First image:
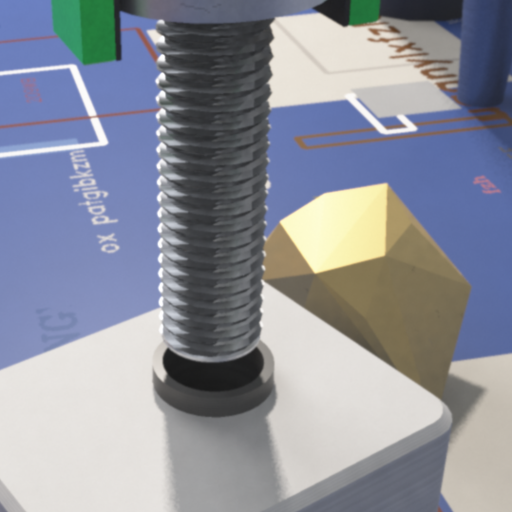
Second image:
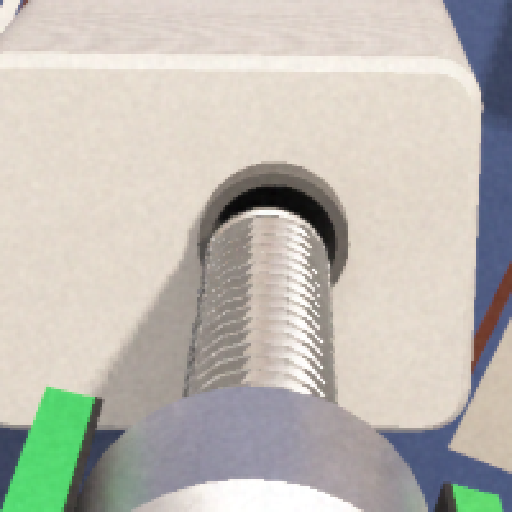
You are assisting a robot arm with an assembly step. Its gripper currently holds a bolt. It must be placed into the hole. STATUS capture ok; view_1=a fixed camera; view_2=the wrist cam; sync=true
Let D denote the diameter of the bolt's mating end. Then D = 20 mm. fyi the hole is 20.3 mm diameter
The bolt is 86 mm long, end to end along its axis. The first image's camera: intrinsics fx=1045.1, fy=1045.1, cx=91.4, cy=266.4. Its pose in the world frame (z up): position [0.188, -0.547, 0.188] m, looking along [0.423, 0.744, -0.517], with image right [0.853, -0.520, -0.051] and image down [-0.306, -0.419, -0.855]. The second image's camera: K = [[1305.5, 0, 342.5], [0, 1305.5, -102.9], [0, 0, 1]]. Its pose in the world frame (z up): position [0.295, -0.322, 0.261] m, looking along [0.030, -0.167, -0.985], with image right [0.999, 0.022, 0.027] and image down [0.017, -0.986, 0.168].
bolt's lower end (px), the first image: x=210, y=335
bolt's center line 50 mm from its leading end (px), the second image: x=256, y=452
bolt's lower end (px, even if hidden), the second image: x=266, y=265
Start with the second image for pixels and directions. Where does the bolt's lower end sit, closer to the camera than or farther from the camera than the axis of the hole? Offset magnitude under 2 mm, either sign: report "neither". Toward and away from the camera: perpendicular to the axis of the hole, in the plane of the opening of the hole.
neither
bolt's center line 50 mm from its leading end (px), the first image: x=213, y=94
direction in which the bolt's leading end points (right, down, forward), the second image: [-0.03, -0.16, 0.99]
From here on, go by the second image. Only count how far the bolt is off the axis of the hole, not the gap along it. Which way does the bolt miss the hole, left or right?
left
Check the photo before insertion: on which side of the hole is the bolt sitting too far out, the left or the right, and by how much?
The left, 0.9 mm
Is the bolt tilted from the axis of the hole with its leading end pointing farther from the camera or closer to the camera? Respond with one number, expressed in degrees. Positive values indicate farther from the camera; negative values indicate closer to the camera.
0
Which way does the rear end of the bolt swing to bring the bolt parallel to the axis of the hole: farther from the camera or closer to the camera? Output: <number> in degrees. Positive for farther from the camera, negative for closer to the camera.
0
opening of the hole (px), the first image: x=212, y=360
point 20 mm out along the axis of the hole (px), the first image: x=213, y=275
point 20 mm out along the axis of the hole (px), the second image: x=269, y=304
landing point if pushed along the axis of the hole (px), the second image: x=267, y=247
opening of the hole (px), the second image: x=273, y=244
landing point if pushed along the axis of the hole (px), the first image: x=210, y=362
